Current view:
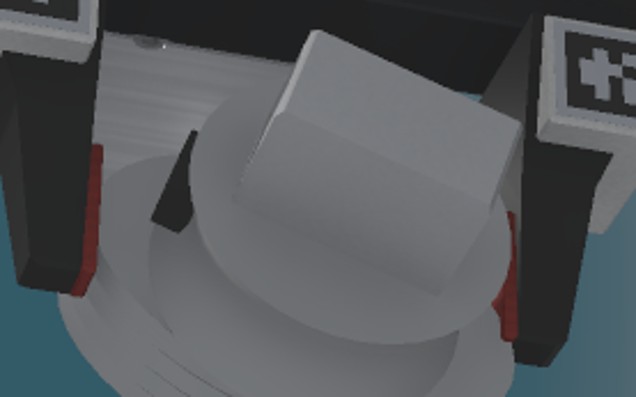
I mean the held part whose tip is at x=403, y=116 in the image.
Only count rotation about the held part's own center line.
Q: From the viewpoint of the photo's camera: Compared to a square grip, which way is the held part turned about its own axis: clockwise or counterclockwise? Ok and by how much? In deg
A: clockwise, 18.2°
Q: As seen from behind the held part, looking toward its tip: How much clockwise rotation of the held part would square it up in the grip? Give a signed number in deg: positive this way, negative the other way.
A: 18.2
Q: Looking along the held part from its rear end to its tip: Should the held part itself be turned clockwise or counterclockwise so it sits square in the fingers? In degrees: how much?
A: clockwise, 18.2°
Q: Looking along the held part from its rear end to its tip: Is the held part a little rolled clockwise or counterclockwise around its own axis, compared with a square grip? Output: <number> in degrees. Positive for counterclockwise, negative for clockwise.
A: 18.2
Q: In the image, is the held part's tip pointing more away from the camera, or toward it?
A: toward
